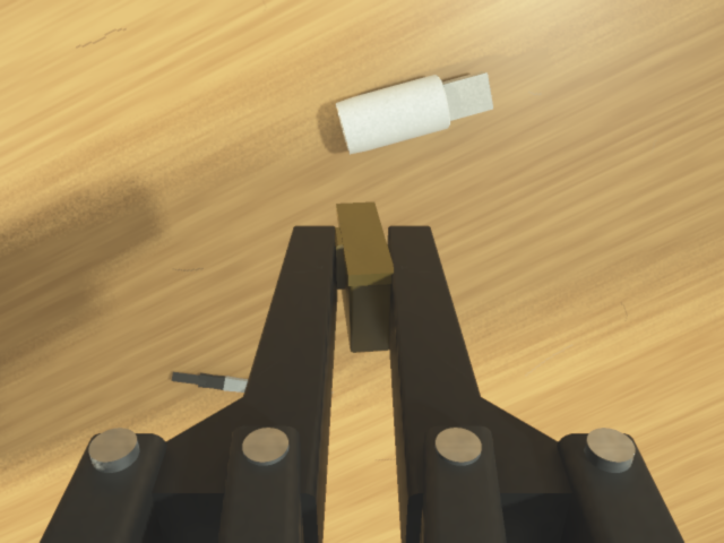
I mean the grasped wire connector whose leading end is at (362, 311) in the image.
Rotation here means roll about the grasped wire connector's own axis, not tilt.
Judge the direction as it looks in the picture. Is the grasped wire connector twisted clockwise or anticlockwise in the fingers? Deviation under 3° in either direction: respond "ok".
anticlockwise

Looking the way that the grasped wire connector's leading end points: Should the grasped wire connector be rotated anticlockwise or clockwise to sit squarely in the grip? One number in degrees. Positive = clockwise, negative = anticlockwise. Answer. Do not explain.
6

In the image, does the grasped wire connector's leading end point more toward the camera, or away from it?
away
